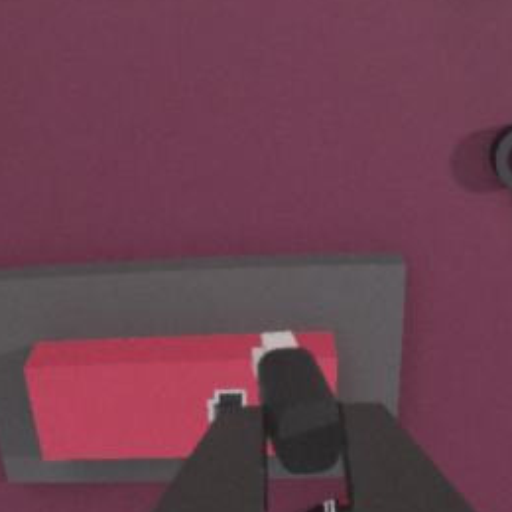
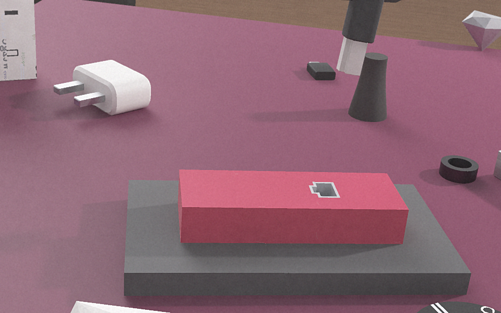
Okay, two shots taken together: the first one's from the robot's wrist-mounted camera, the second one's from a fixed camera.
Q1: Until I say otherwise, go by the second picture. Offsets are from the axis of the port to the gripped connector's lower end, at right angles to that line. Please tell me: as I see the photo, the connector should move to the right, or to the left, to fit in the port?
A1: To the left
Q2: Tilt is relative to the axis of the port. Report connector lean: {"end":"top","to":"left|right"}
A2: {"end":"top","to":"right"}
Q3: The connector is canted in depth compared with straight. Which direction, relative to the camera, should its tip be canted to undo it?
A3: Away from the camera
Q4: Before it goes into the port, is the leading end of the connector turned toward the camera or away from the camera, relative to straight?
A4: toward
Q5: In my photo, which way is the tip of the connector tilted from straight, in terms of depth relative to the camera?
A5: Toward the camera
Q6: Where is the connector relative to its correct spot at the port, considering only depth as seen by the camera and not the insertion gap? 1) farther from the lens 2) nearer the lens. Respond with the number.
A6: 1
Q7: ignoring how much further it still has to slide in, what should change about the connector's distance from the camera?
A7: make it closer
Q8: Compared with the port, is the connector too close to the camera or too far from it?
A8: Too far
